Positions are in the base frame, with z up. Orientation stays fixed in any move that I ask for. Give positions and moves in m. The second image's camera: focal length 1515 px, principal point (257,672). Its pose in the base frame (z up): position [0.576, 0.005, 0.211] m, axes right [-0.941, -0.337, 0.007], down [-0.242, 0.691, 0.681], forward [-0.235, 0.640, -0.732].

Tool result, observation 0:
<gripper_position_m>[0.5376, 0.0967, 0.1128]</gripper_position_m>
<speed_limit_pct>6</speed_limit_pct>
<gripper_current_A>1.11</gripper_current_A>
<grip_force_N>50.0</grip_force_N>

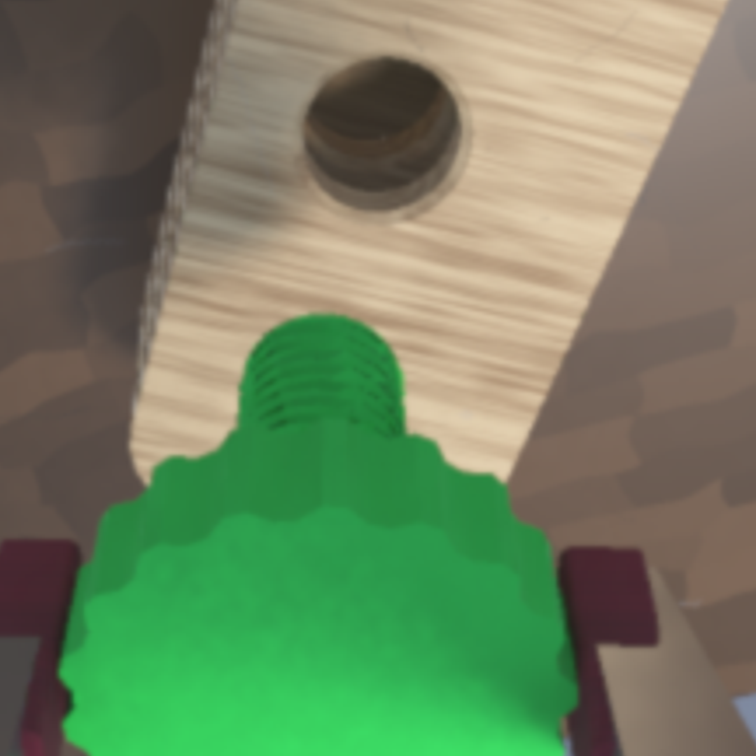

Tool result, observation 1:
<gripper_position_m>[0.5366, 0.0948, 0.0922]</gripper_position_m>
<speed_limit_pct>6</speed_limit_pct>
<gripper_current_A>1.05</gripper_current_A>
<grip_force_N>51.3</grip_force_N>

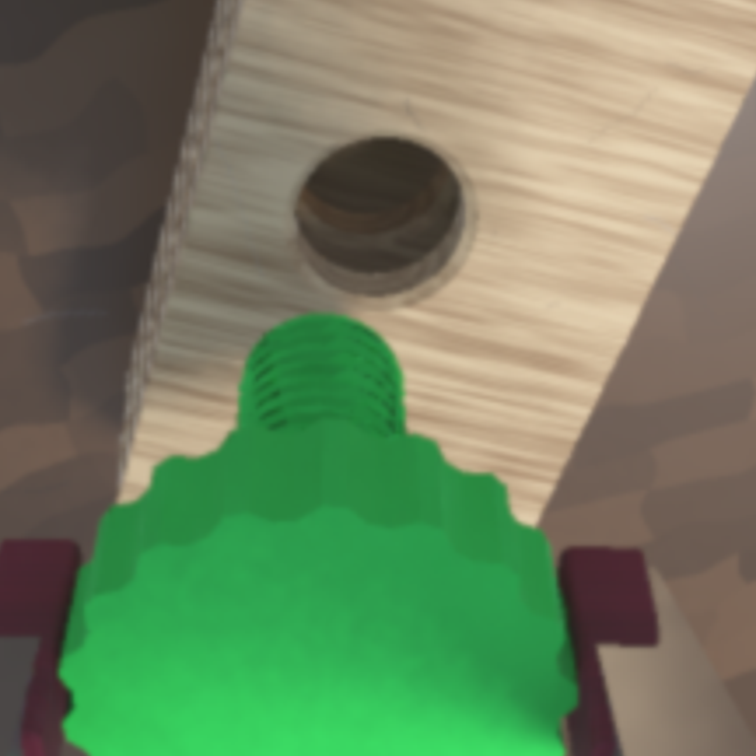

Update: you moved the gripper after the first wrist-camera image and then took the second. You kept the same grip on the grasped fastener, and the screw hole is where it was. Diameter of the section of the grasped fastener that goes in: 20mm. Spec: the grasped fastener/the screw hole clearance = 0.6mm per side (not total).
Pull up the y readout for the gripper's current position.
0.0948 m
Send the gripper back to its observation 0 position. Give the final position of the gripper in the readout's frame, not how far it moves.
[0.5376, 0.0967, 0.1128]
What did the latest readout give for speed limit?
6%
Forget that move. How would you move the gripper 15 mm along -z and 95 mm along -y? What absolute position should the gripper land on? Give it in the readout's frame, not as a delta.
[0.5366, -0.0002, 0.0772]
